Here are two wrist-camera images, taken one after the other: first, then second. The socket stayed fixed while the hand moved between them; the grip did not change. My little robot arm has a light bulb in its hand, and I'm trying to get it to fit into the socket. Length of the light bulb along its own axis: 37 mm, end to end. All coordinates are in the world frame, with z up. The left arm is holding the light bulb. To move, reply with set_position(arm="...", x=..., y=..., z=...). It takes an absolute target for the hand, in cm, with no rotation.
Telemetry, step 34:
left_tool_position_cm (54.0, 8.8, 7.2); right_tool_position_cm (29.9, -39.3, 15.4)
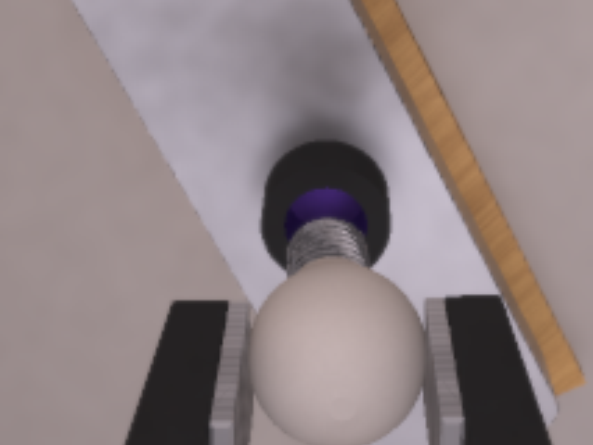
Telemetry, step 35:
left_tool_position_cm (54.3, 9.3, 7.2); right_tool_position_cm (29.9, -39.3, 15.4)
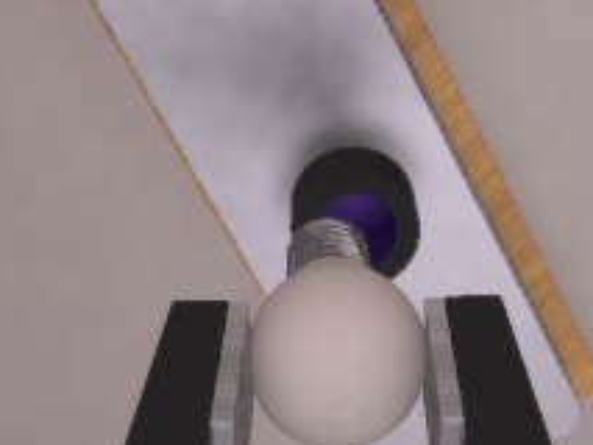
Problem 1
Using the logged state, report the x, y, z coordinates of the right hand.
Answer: (29.9, -39.3, 15.4)

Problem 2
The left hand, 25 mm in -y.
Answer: set_position(arm="left", x=54.3, y=6.8, z=7.2)
